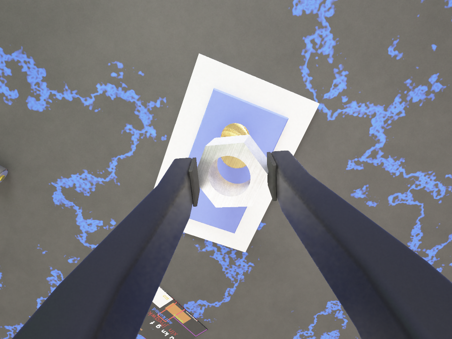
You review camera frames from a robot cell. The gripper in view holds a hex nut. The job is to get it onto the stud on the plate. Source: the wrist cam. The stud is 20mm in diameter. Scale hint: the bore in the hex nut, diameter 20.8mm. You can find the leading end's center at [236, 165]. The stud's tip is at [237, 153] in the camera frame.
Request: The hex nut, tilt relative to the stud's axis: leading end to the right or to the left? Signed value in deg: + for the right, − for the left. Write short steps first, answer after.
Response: Leading end at [236, 165]
10 mm back along its center line: [232, 171]
If it were straight, that would be at [236, 172]
The difference has a component of 4.6 px to the left
At about 2.0 px/mm, that's 4.6 / 2.0 = 2.3 mm
Its back end leans asin(2.3 / 10) = 13° that way, so its leading end points to the right
=> 13

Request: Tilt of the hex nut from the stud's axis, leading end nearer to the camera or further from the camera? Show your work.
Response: Leading end at [236, 165]
10 mm back along its center line: [232, 171]
If it were straight, that would be at [236, 172]
The difference has a component of 1.1 px nearer to the camera
At about 1.85 px/mm, that's 1.1 / 1.85 = 0.6 mm
Its back end leans asin(0.6 / 10) = 3° that way, so its leading end points further from the camera
=> further

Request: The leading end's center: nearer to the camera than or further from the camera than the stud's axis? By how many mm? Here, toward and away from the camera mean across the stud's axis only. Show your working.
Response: Leading end at [236, 165], stud at [237, 153]
Gap along the axis ≈ 14.4 mm
Pushed straight on, it lands at [235, 156]
Its miss has a component of 3.4 px further from the camera
Scale that way ≈ 1.65 px/mm
Offset = 3.4 / 1.65 = 2.1 mm
=> 2.1 mm further
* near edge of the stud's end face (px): [235, 138]
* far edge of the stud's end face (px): [238, 167]
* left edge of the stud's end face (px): [221, 155]
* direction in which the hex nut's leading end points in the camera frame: [0.23, -0.33, 0.92]
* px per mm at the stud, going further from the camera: 1.7
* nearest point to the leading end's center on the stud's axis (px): [238, 161]
